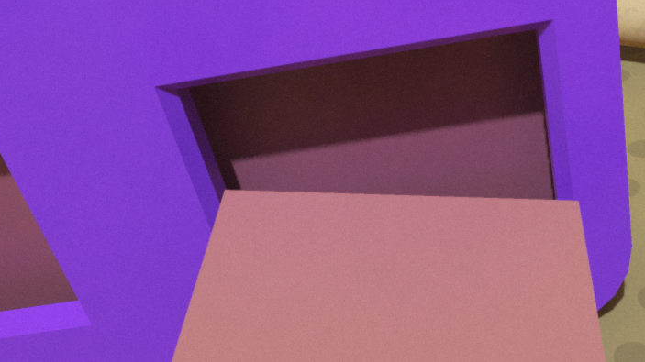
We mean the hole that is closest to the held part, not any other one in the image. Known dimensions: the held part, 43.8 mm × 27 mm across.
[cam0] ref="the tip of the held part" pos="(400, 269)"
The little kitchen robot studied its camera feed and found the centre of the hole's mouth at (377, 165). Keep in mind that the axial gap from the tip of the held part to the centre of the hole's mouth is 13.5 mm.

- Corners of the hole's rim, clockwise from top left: (173, 96), (539, 35), (562, 228), (241, 274)
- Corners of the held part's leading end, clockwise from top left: (224, 189), (578, 200), (555, 339), (248, 328)
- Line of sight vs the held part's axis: 48°
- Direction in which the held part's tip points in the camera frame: [0.05, -0.61, 0.79]
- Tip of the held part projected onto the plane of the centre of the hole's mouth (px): (400, 205)
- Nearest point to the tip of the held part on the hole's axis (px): (375, 227)

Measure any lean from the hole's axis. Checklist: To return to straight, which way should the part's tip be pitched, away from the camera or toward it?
The tip should be pitched 5° away from the camera.

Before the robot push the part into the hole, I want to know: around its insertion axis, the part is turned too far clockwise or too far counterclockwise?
Too far clockwise

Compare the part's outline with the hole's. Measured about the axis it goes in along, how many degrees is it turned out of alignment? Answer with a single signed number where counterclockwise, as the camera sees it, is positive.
-11 degrees

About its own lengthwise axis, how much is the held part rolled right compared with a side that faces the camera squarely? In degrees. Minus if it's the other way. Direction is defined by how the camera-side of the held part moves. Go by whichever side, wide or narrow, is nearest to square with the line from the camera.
-3

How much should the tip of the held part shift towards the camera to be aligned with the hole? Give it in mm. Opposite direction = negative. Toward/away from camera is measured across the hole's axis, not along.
+7.2

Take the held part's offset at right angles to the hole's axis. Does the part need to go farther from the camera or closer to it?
Closer to the camera, by 7.2 mm.
